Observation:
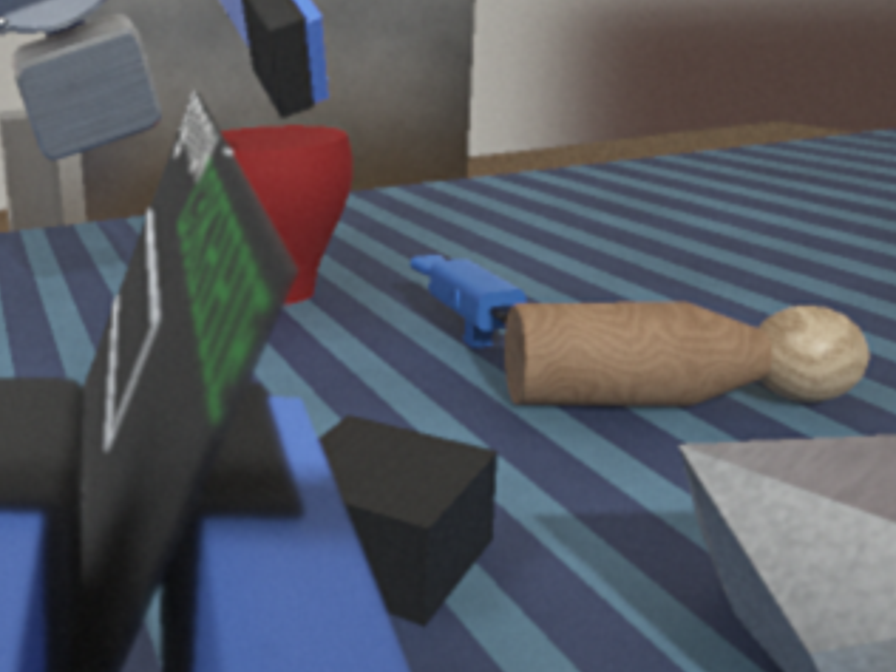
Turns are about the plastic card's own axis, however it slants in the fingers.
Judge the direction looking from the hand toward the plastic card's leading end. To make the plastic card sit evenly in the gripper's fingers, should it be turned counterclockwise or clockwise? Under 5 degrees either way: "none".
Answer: counterclockwise
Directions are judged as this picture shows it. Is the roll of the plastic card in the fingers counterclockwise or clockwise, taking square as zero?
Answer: clockwise
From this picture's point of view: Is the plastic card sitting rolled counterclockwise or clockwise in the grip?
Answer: clockwise
